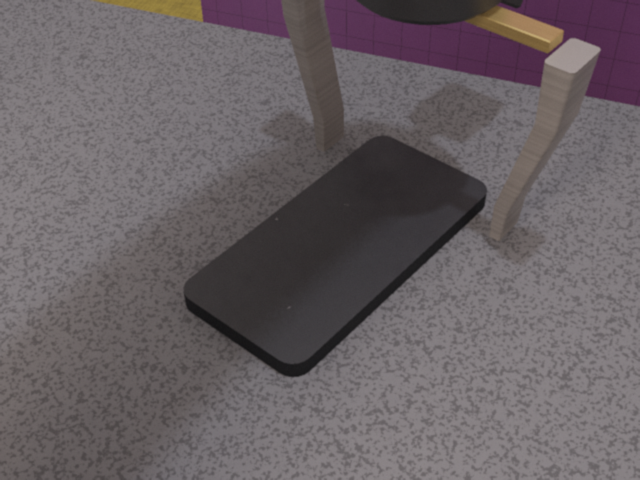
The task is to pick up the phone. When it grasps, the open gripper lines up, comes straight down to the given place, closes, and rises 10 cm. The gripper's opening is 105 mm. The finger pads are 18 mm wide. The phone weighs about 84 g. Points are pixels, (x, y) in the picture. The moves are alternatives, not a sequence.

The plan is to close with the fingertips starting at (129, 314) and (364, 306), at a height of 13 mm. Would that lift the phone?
No

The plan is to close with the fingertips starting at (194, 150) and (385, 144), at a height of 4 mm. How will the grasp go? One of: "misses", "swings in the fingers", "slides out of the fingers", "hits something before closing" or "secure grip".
hits something before closing

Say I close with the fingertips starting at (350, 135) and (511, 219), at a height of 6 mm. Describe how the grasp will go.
It's held firmly, and lifts cleanly.

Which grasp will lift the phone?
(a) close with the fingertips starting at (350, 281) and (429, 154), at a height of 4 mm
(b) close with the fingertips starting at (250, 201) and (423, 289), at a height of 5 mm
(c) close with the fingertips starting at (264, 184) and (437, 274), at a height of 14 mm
(b)

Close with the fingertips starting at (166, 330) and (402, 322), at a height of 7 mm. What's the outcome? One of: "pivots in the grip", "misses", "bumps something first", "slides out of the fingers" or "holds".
slides out of the fingers

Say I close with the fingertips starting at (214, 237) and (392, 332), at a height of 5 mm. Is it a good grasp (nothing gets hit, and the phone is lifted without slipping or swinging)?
Yes.

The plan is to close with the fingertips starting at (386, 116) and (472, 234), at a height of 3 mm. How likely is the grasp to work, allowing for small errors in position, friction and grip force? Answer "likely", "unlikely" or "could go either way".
unlikely

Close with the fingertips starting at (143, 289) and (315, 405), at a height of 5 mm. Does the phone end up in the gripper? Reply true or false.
false

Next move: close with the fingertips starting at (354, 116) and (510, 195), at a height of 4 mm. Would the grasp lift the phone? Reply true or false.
false
